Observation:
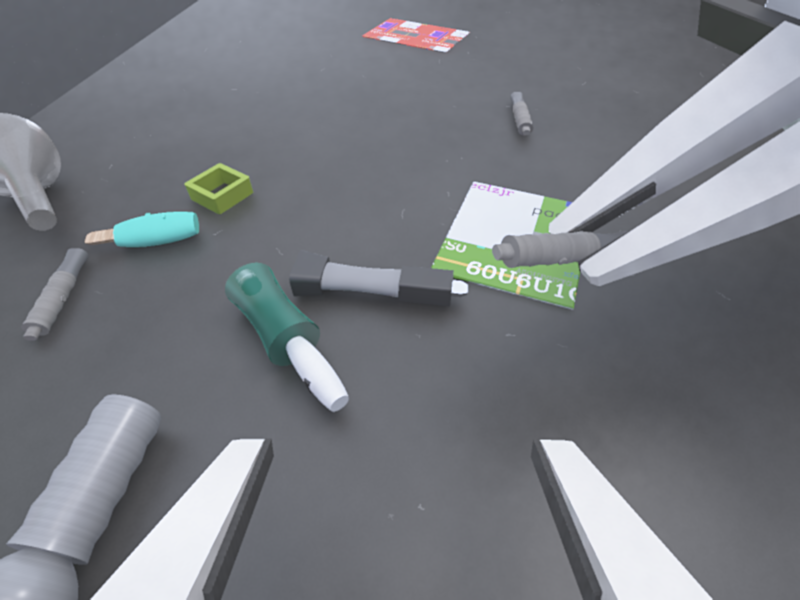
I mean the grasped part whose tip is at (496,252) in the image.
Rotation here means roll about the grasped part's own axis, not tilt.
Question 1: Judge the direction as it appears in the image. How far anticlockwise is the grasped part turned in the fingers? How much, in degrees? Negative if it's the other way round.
-12
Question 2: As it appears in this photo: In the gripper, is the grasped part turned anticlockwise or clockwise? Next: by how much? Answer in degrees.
12° clockwise
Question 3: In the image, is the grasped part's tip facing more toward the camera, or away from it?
Toward
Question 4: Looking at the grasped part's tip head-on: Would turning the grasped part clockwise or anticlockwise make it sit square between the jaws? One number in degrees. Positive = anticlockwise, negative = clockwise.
+12
